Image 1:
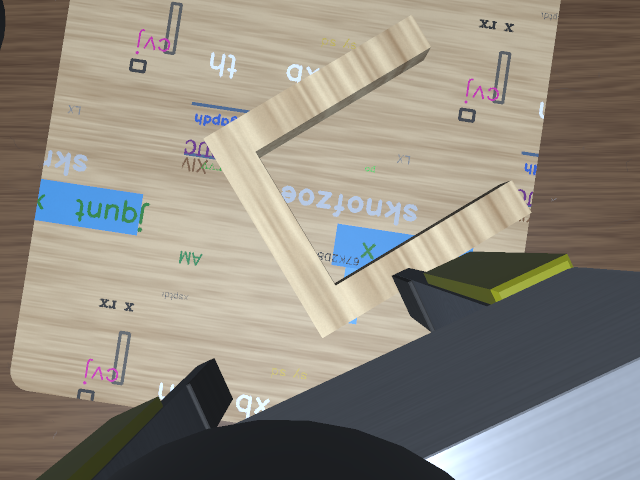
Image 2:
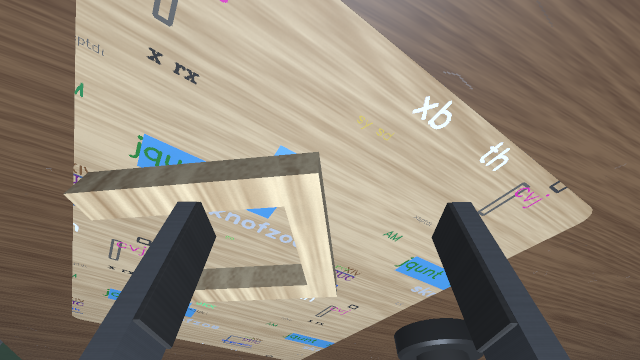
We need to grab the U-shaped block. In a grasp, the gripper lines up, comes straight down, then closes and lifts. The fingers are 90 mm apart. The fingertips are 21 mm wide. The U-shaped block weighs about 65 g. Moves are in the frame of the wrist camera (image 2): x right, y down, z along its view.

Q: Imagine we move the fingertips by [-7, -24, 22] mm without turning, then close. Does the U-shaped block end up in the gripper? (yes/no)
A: no

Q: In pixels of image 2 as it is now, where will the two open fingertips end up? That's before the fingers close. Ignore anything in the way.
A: [215, 163] and [403, 163]

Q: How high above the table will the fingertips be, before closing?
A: 7 mm

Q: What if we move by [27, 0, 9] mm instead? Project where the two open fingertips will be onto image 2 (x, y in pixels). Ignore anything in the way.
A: [280, 216] and [490, 217]
